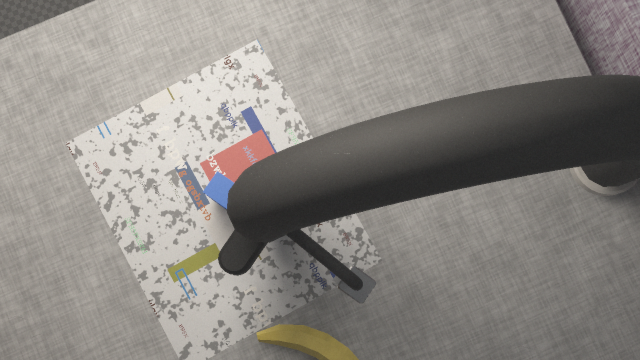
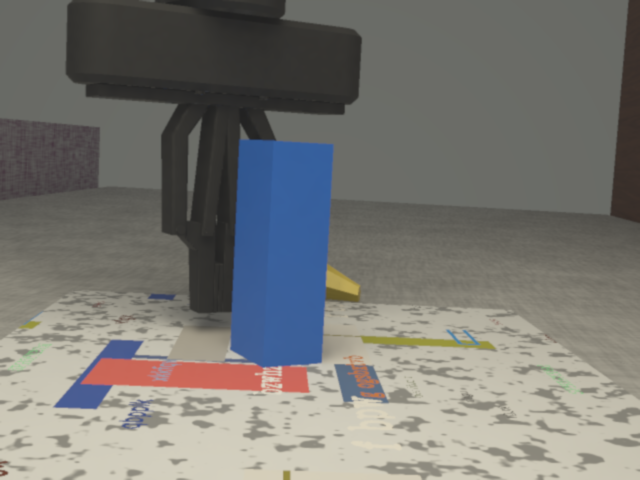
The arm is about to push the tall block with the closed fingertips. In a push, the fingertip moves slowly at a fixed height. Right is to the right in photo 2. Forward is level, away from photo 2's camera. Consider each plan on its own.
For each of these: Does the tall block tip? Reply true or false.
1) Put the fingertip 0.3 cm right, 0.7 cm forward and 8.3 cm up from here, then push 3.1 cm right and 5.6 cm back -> true
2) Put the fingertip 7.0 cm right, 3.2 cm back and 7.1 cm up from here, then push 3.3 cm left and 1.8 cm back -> true
